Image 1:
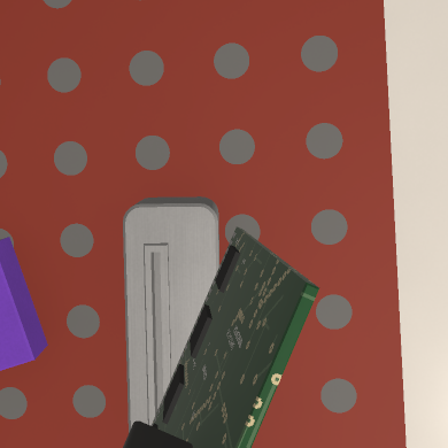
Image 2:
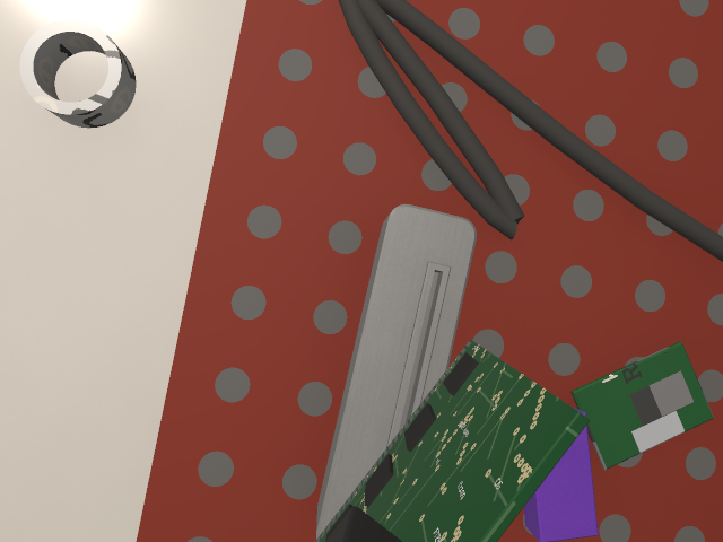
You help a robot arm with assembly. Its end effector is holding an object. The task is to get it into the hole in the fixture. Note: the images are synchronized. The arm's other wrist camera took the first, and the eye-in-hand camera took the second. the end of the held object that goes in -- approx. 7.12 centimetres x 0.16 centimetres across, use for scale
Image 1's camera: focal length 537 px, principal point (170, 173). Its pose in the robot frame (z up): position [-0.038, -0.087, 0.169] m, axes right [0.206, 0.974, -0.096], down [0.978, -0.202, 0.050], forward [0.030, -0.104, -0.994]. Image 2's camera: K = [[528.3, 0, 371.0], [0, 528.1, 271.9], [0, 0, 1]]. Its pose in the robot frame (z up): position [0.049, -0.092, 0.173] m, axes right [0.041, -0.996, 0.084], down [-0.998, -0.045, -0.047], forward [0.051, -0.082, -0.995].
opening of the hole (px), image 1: (158, 379)
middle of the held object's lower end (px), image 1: (179, 366)
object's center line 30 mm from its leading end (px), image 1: (180, 425)
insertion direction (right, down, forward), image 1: [0.10, -0.05, 0.99]
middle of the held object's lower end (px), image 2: (382, 459)
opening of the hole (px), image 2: (411, 393)
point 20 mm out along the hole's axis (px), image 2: (424, 408)
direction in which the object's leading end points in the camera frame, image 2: [0.01, 0.01, 1.00]
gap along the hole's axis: 23.3 mm
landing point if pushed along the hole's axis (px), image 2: (373, 434)
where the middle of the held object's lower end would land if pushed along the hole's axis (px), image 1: (186, 332)

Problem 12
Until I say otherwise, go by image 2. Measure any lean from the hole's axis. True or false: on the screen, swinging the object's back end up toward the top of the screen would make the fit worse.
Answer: False

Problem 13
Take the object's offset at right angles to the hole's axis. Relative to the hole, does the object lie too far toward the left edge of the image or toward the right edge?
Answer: It lies too far toward the left edge.

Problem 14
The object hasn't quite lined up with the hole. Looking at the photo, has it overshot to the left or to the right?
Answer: It has overshot to the left.

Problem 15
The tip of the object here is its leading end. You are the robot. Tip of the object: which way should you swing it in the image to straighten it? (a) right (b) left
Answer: b

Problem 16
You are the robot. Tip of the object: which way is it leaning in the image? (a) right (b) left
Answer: a

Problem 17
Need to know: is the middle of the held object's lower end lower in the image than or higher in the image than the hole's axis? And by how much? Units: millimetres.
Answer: lower, 11.2 mm

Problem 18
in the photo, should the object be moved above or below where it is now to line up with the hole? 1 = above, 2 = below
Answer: 1

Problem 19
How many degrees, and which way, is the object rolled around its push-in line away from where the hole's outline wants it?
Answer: 24° clockwise.

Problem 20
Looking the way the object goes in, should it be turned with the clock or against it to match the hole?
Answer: Against it
